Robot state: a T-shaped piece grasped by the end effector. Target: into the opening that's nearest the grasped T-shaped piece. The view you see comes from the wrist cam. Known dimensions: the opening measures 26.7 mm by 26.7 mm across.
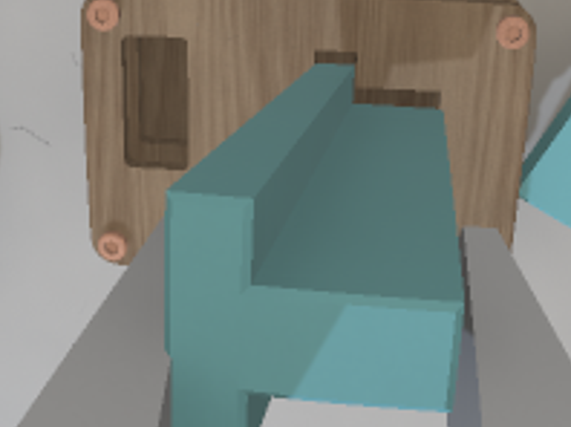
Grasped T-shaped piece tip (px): [377, 130]
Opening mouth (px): [376, 114]
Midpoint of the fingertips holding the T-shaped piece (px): [329, 256]
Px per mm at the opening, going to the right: 4.8
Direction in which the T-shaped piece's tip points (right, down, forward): [0.11, -0.13, 0.99]
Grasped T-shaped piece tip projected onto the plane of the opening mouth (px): [376, 114]
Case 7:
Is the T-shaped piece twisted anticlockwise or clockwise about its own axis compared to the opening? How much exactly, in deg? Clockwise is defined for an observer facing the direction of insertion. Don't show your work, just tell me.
Clockwise, 0.1°
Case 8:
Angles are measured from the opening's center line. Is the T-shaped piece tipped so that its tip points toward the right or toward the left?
Its tip points toward the right.
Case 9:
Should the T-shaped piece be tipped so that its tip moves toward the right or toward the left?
Its tip should move toward the left.
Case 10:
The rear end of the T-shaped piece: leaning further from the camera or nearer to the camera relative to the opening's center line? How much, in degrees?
Nearer, 10.1°
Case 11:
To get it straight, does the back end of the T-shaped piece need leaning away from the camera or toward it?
Away from the camera
